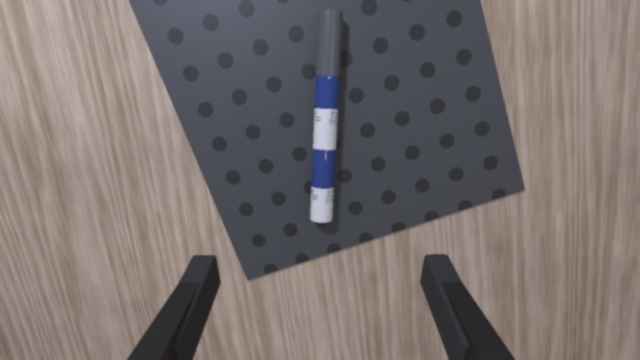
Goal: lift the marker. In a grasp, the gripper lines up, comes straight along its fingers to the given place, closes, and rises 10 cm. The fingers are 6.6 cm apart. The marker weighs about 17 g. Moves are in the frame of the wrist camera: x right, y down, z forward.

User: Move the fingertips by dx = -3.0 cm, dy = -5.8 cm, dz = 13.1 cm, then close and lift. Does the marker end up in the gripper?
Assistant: No

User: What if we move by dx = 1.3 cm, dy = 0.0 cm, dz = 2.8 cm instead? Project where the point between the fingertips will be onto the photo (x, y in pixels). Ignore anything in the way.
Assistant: (352, 251)

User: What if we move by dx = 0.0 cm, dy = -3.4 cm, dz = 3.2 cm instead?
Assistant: (320, 167)
